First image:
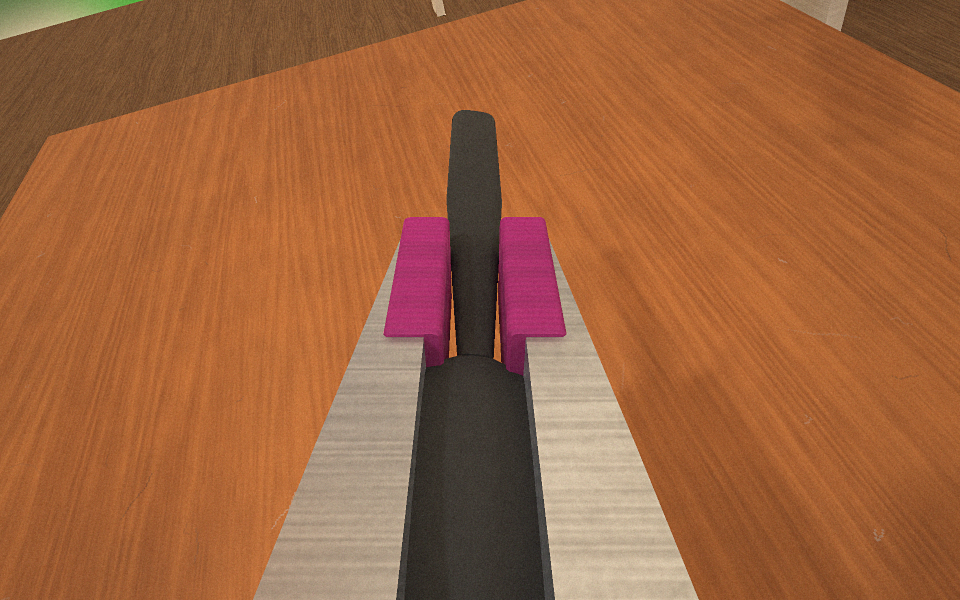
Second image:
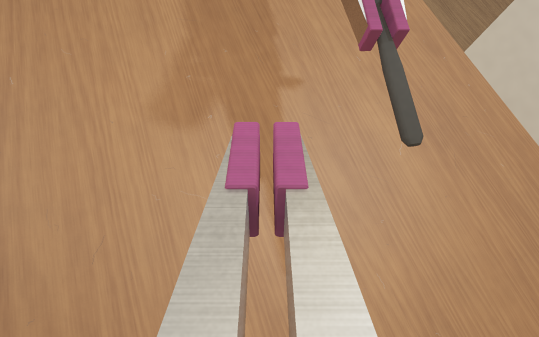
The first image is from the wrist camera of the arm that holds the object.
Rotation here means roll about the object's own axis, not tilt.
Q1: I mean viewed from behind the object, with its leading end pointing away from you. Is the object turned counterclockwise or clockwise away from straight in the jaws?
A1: clockwise

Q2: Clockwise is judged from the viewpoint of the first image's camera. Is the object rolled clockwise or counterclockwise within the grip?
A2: clockwise
